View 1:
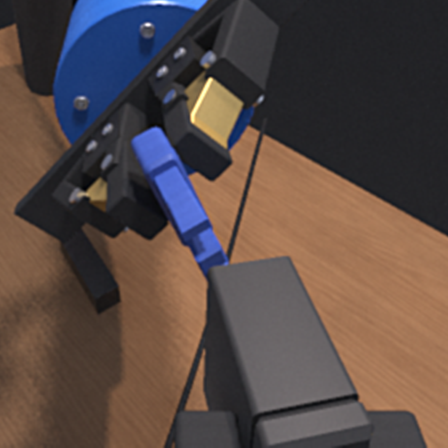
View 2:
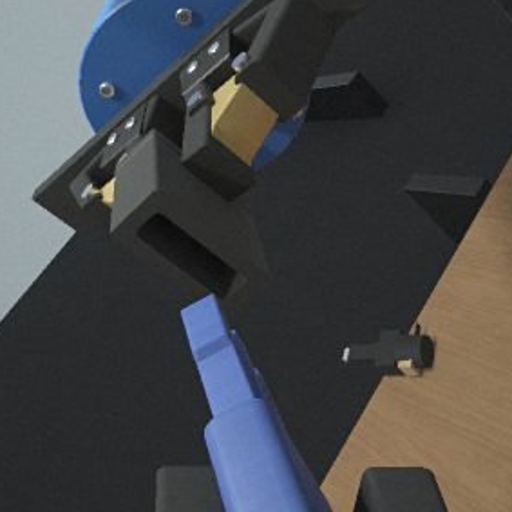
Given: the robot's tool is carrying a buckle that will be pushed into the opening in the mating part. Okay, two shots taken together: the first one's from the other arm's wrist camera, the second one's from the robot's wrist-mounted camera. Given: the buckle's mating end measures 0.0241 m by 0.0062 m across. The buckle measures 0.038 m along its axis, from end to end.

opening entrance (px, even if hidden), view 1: (244, 328)
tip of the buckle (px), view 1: (213, 262)
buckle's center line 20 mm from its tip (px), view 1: (183, 208)
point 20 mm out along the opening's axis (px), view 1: (215, 244)
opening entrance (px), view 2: (192, 257)
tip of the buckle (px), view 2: (222, 344)
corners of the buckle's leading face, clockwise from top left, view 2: (179, 311), (213, 293), (262, 375), (231, 392)
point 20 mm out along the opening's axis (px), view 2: (201, 334)
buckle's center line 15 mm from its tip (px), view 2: (251, 422)
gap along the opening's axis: 19.6 mm
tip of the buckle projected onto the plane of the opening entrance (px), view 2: (210, 268)
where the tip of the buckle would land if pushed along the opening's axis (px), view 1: (240, 346)
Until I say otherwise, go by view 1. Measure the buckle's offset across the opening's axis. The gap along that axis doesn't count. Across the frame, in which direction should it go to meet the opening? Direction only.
right
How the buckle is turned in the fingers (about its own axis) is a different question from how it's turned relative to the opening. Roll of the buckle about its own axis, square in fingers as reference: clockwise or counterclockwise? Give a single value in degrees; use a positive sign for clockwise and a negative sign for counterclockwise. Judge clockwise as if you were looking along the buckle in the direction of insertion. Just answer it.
-26
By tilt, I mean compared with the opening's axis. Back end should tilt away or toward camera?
toward
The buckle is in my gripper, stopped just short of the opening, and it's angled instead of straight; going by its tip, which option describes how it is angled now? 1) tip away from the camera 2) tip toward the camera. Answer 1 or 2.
2
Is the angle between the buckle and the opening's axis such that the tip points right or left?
right
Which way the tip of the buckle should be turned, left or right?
It should be turned to the left.
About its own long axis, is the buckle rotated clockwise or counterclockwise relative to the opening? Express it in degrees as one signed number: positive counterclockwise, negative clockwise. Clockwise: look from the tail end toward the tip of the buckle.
-22
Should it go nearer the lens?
Yes
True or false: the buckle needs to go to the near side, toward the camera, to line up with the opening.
True
